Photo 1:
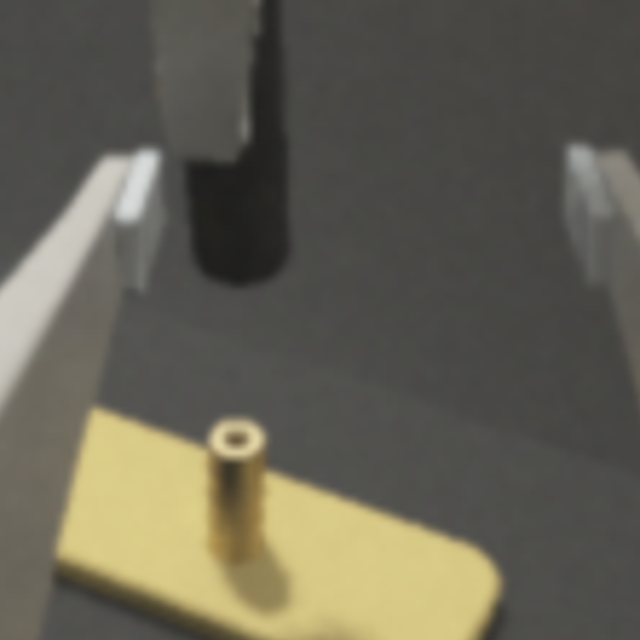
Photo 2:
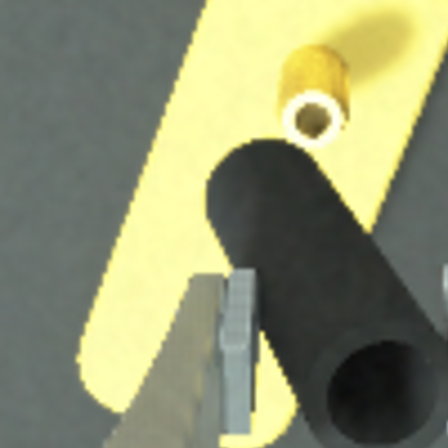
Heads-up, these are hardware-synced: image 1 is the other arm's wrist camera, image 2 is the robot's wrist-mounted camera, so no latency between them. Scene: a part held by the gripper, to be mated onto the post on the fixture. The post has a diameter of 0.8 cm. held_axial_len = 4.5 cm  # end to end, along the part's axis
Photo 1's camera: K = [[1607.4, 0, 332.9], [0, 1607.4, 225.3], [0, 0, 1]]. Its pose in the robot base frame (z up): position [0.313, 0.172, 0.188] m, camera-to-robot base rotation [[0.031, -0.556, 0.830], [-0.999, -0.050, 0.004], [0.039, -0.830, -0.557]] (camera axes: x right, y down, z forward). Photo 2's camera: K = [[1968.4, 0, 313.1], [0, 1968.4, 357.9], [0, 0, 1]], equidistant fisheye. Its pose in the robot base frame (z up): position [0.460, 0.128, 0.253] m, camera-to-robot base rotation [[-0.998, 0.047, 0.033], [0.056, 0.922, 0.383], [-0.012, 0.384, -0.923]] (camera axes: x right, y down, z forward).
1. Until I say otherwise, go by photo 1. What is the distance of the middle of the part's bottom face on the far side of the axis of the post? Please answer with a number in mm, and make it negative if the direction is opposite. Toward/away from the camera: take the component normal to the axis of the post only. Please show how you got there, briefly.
Photo 1: leading end at (241, 252), post at (236, 439)
Photo 2: leading end at (264, 196), post at (312, 120)
Let g be the gap along the axis, d the offset away from photo 1's camera, and s the offset to the right in photo 1
s ≈ 0.4 mm
In photo 1 it looks 22.1 mm out along the axis: 0.75 g + 0.66 d = 22.1
In photo 2 it looks -4.1 mm across the axis (right is positive): -0.98 d - 0.18 s = -4.1
Solving: g = 25.8 mm, d = 4.1 mm
Answer: 4.1
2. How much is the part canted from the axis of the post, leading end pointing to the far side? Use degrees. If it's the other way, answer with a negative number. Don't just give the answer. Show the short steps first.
Leading end at (241, 252)
10 mm back along its center line: (237, 193)
If it were straight, that would be at (241, 181)
The difference has a component of 10.3 px to the near side
At about 4.68 px/mm, that's 10.3 / 4.68 = 2.2 mm
Its tail end leans asin(2.2 / 10) = 13° that way, so its leading end points to the far side
Answer: 13
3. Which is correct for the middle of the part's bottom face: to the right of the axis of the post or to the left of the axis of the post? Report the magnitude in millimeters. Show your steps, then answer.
Leading end at (241, 252), post at (236, 439)
Gap along the axis ≈ 25.9 mm
Pushed straight on, it lands at (239, 417)
Its miss has a component of 3.2 px right
Scale that way ≈ 7.89 px/mm
Offset = 3.2 / 7.89 = 0.4 mm
Answer: 0.4 mm right
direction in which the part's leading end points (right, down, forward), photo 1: [0.00, 0.68, 0.73]
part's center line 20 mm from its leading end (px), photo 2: (310, 272)
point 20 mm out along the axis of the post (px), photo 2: (309, 176)
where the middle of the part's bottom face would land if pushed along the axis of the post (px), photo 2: (273, 121)
